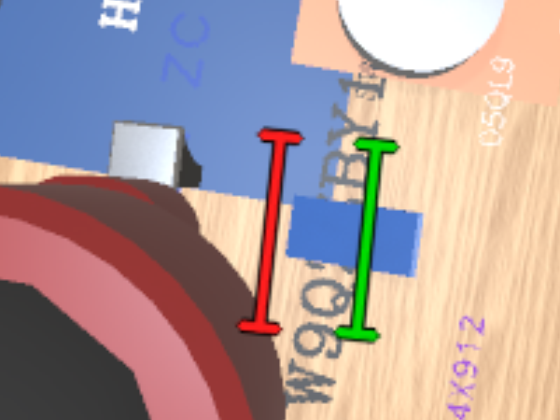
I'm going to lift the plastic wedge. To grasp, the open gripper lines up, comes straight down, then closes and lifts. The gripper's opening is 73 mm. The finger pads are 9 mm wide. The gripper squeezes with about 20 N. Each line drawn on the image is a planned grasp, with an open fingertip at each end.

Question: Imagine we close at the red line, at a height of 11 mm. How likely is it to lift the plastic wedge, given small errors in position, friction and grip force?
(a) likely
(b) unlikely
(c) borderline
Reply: b
